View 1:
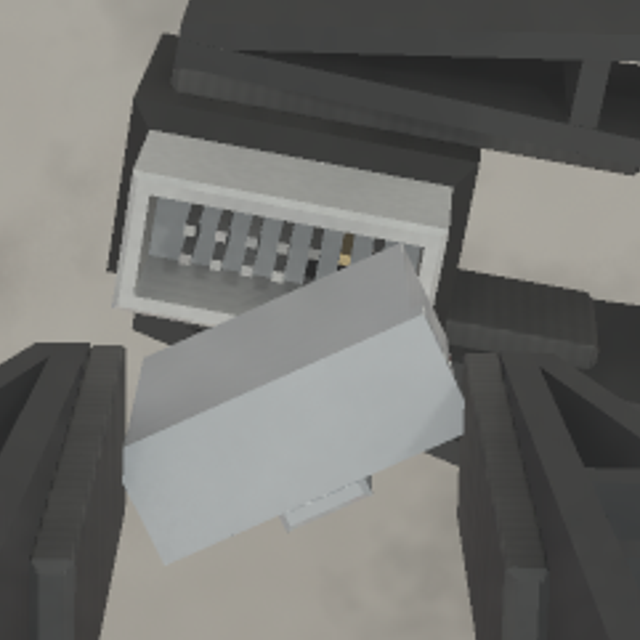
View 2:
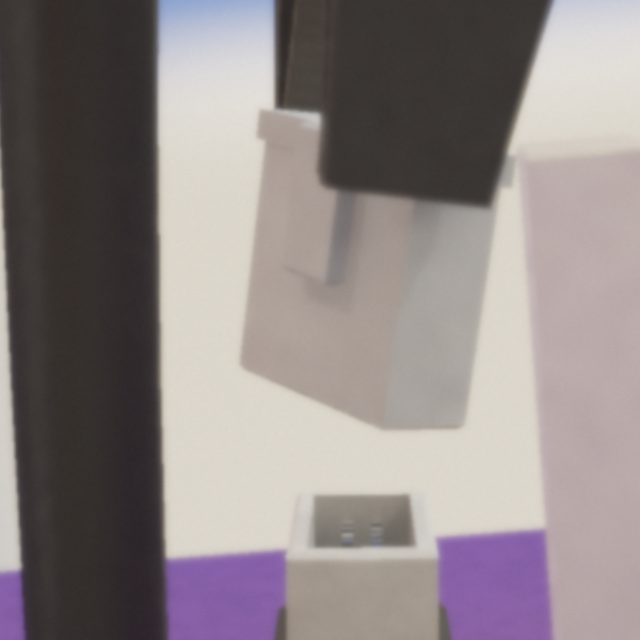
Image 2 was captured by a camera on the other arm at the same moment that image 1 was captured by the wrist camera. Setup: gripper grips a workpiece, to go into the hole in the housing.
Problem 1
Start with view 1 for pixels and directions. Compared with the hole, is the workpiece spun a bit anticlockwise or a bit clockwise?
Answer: anticlockwise
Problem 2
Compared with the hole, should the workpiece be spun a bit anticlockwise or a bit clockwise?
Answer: clockwise
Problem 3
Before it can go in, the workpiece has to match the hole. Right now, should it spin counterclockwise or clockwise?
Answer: clockwise
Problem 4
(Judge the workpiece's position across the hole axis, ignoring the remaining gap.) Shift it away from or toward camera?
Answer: Toward
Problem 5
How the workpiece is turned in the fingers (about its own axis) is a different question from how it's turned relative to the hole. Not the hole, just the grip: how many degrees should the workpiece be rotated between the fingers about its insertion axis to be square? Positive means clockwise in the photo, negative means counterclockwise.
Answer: 26°
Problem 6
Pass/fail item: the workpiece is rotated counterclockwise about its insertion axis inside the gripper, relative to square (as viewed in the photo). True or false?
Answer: True
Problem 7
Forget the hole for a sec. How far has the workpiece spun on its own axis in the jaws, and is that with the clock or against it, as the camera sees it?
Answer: 26 degrees against the clock
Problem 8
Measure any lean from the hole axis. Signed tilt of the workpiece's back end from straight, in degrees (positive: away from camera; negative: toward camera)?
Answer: -8°
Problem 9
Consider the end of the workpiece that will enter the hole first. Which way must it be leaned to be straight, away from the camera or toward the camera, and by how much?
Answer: Toward the camera, 8°
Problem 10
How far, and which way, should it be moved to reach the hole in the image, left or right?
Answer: 2.0 mm left
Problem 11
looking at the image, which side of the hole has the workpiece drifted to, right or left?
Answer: right
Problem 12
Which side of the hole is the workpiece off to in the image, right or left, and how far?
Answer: Right, 2.0 mm
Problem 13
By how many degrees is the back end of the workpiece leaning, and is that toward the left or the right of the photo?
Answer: 3°, toward the right.
